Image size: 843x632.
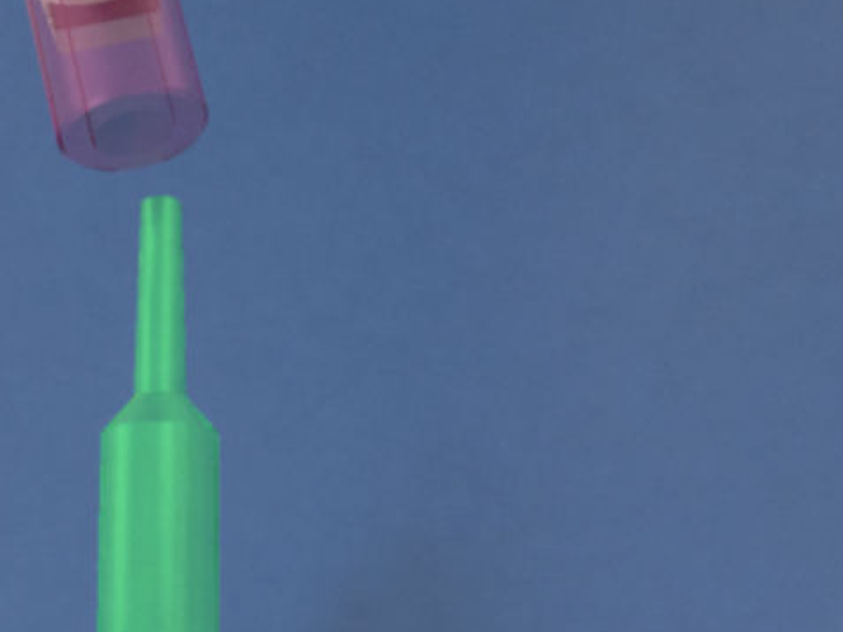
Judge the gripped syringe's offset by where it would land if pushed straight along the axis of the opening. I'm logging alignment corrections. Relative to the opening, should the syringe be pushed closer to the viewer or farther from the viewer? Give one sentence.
It should be pushed closer to the viewer.

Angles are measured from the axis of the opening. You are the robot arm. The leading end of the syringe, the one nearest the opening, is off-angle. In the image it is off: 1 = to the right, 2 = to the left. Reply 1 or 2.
1

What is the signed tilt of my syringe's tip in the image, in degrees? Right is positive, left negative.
13°

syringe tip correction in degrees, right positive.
-13

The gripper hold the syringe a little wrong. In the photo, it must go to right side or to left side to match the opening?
Left side

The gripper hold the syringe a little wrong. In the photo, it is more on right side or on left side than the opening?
Right side

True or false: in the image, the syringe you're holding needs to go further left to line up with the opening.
True

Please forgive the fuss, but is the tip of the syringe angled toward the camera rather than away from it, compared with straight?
Yes

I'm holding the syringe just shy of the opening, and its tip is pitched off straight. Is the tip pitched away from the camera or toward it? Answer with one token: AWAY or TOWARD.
TOWARD

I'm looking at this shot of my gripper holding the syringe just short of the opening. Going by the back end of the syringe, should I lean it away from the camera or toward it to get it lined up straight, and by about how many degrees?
Toward the camera, 4°
